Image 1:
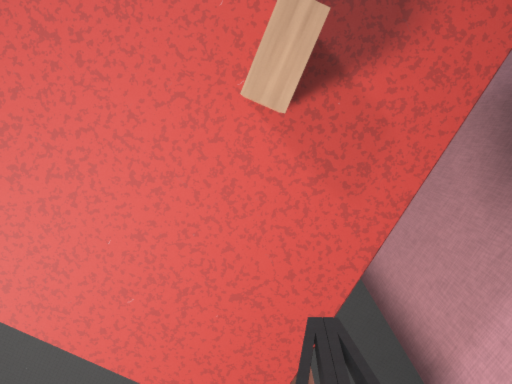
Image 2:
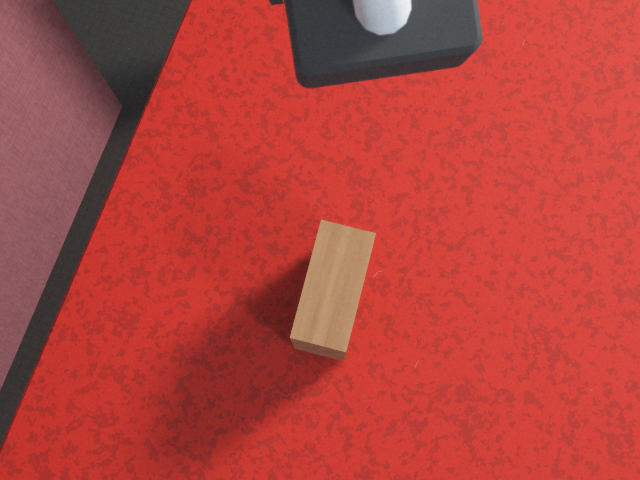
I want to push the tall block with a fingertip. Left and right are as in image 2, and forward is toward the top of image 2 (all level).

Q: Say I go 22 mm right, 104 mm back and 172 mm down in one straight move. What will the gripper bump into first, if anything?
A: The tall block
